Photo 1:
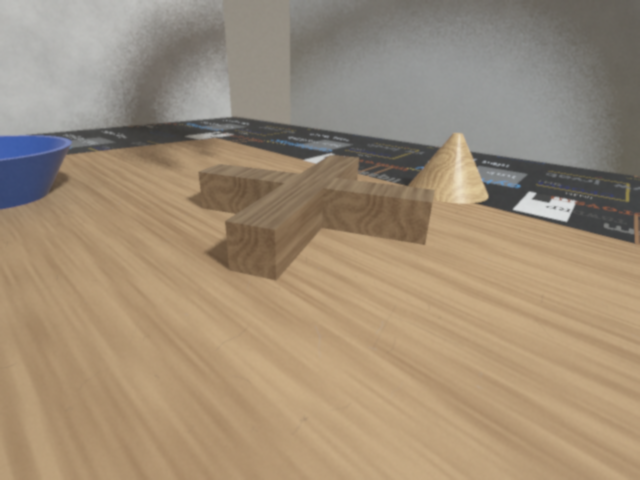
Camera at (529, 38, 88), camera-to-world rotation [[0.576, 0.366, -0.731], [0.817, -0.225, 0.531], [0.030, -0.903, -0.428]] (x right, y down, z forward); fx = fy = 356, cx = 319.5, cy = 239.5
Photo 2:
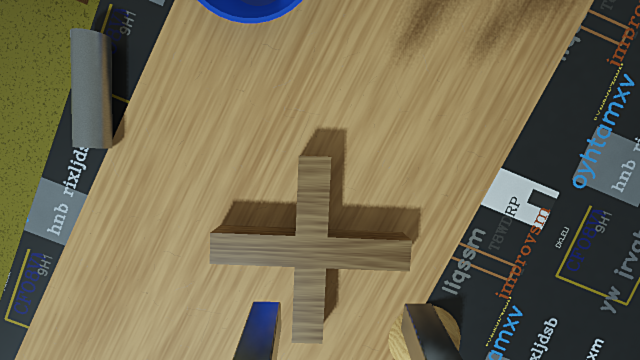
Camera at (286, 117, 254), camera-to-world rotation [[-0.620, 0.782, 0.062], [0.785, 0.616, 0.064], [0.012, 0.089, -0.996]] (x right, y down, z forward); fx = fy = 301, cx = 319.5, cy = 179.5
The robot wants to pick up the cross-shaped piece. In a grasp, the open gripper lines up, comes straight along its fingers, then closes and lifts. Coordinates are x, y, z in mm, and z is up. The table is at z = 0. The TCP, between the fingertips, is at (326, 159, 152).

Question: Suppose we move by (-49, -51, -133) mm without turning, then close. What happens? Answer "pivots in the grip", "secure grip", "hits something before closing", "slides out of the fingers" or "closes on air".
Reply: closes on air

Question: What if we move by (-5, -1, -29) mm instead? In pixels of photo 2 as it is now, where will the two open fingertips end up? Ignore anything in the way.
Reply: (294, 271) and (390, 272)

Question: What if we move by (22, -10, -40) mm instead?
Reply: (247, 293) and (335, 294)
